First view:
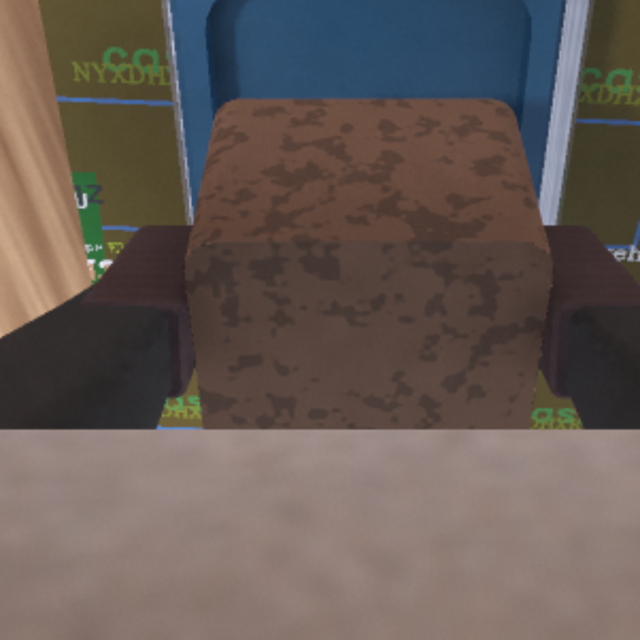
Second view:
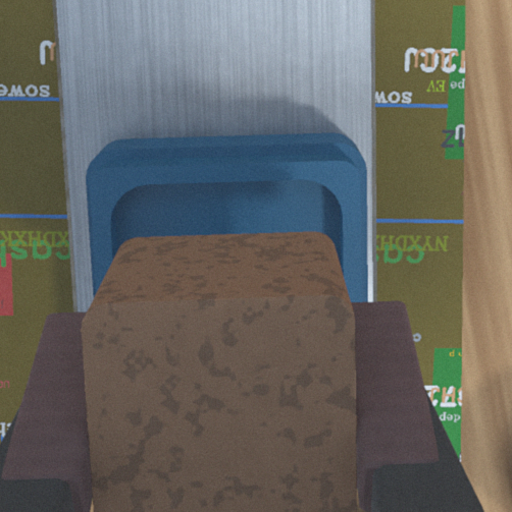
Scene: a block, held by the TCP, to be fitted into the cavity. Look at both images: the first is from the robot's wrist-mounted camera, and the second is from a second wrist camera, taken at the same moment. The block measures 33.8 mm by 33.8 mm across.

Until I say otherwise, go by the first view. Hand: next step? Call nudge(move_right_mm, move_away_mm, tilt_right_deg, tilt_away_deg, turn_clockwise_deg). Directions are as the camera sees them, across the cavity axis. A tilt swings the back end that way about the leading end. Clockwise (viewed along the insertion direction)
nudge(0.8, -0.9, 0, 0, 0)
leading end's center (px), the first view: (363, 225)
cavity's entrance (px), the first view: (367, 128)
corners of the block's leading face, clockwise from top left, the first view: (211, 98), (519, 98), (492, 332), (232, 332)
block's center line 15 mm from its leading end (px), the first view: (365, 304)
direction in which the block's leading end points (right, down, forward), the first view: [0.00, -0.62, 0.79]
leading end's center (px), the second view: (229, 337)
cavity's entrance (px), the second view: (229, 293)
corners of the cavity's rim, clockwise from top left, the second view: (108, 185), (342, 178), (345, 395), (121, 403)
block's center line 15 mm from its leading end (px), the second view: (226, 382)
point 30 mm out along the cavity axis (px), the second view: (222, 366)
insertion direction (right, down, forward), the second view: [-0.03, -0.17, 0.99]
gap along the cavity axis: 21.7 mm
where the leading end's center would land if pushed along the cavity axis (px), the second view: (233, 288)
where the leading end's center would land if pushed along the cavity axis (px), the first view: (361, 134)
